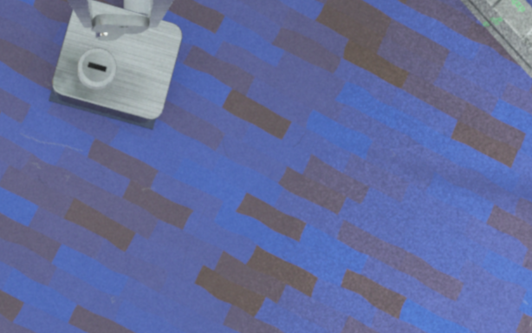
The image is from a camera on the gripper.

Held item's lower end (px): (103, 37)
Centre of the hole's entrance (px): (97, 66)
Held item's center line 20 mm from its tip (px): (112, 30)

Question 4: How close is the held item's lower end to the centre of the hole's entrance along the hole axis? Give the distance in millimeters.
Can't tell exactly from nearly end-on: about 24 to 51 mm. A look from the side would help.
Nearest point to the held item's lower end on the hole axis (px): (101, 48)
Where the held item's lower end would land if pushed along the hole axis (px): (99, 58)

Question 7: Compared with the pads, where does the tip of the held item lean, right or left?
Left

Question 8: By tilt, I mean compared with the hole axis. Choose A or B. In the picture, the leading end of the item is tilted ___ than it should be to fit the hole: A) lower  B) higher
B

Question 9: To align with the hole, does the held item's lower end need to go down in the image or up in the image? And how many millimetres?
Down, 4.3 mm

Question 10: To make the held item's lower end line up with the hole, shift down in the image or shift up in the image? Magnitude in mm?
Down, 4.3 mm

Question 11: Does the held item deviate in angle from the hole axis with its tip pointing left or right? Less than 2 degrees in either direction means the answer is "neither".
Left

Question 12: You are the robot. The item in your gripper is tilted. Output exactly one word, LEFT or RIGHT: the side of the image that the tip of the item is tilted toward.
LEFT

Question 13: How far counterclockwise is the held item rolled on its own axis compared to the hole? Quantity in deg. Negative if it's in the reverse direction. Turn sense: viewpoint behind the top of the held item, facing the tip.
15.1

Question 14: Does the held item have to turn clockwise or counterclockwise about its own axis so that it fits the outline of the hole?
Clockwise
